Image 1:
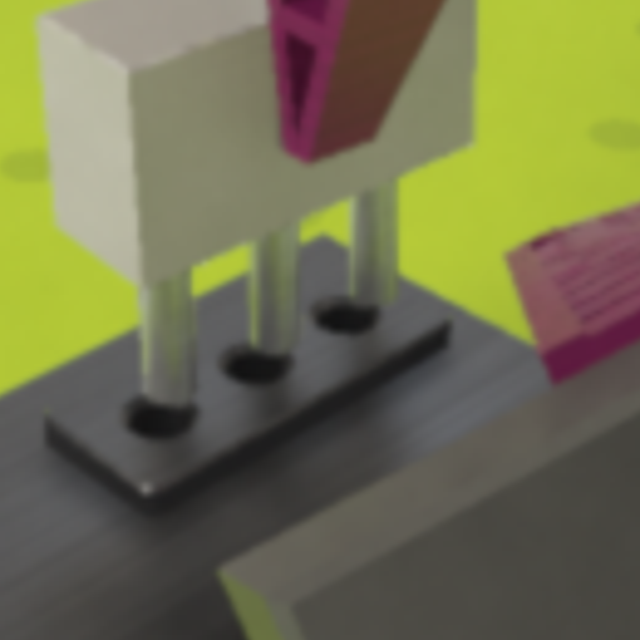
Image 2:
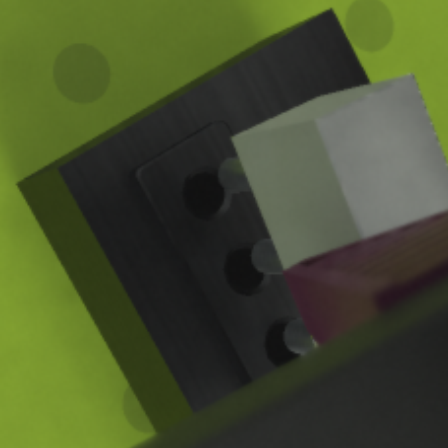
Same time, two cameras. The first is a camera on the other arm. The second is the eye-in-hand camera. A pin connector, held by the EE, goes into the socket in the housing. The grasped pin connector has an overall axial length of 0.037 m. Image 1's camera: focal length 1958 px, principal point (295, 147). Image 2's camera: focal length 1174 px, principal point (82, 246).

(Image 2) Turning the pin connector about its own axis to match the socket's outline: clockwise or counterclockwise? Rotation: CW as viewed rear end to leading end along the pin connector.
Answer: Counterclockwise

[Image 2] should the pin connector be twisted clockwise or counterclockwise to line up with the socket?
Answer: counterclockwise

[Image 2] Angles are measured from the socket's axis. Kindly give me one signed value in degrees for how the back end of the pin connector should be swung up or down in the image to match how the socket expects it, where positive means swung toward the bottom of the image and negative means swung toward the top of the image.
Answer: -2°

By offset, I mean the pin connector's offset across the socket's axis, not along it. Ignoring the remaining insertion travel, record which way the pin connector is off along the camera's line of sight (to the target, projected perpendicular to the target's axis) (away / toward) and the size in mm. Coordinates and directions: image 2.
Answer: Away, 1.3 mm
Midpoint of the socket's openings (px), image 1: (256, 363)
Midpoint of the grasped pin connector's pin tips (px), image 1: (276, 339)
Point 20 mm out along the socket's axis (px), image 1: (257, 179)
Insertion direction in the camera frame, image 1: [-0.01, 0.88, 0.48]
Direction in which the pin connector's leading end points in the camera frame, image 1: [0.02, 0.87, 0.50]
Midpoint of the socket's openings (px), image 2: (248, 269)
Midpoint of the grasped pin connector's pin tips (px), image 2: (266, 256)
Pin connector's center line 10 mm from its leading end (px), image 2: (302, 256)
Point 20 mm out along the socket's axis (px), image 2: (320, 265)
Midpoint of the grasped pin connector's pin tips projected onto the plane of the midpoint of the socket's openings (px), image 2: (255, 256)
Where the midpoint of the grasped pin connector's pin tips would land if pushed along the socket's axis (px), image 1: (276, 368)
